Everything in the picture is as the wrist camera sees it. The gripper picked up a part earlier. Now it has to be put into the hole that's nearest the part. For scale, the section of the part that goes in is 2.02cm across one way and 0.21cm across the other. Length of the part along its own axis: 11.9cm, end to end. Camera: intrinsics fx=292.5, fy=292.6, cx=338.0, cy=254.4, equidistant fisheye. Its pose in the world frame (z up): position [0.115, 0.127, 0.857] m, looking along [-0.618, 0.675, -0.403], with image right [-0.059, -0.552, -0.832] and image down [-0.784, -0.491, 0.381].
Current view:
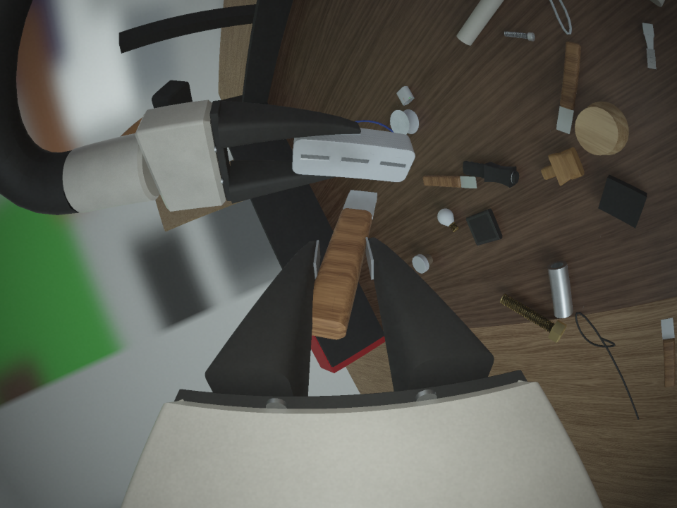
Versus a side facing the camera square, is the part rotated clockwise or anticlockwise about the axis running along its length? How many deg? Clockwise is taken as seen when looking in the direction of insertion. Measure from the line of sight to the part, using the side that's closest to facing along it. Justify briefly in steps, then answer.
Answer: Across its tip, its midline runs from [350, 190] to [377, 193]
Square to the camera, that would run from [351, 188] to [376, 195]
So it's rolled about 12° anticlockwise
So: Anticlockwise, 12 degrees

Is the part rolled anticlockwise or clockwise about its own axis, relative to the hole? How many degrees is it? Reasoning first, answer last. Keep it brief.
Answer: Across its tip, its midline runs from [350, 190] to [377, 193]
Matched to the hole, that would run from [351, 188] to [377, 195]
So it's rolled about 11° anticlockwise
So: Anticlockwise, 11 degrees

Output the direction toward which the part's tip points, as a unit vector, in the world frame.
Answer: [0.05, 0.69, -0.72]

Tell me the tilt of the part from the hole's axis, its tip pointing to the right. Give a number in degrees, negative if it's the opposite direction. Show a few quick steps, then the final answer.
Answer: Tip at [364, 191]
50 mm back along its center line: [351, 232]
If it were straight, that would be at [371, 251]
The difference has a component of 17.0 px to the left
At about 1.65 px/mm, that's 17.0 / 1.65 = 10.3 mm
Its tail end leans asin(10.3 / 50) = 12° that way, so its tip points to the right
So: +12

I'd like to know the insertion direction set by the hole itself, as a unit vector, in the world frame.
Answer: [0.38, 0.78, -0.49]

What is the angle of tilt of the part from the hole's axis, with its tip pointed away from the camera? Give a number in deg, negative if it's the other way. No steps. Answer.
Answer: +21

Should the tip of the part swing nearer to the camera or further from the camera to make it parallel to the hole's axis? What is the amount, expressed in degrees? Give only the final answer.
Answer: Nearer, 21 degrees
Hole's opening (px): [355, 160]
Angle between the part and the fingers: 20 degrees
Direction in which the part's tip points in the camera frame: [0.21, -0.65, 0.73]
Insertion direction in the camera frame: [-0.05, -0.87, 0.49]
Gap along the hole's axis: 34.3 mm
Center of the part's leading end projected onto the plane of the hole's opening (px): [359, 160]
